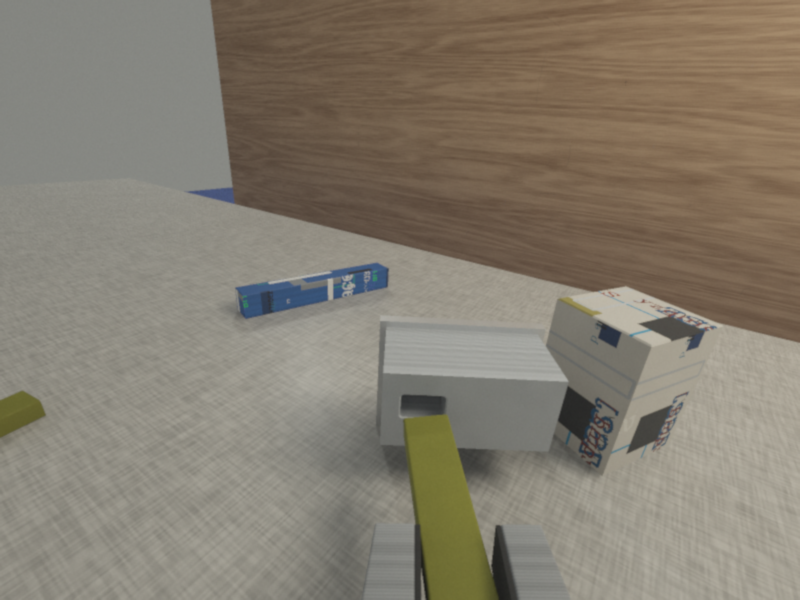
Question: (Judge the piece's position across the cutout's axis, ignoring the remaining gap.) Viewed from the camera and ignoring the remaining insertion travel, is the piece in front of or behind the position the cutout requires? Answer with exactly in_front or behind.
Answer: behind
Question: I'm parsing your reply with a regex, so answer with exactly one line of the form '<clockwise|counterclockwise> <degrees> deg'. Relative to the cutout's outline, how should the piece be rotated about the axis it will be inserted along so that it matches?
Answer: clockwise 5 deg
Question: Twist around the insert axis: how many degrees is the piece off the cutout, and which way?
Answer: 5°, counterclockwise
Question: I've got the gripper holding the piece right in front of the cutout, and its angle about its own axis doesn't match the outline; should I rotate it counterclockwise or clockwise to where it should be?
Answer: Rotate it 5° clockwise.
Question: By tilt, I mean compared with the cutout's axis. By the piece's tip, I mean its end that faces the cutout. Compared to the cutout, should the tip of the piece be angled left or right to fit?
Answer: Right.
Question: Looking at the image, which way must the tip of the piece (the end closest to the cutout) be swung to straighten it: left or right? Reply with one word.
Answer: right
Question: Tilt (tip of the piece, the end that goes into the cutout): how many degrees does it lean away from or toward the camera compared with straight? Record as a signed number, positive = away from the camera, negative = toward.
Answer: -4°
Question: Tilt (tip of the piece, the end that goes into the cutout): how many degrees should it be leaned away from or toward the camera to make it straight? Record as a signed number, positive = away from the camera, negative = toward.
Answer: 4°
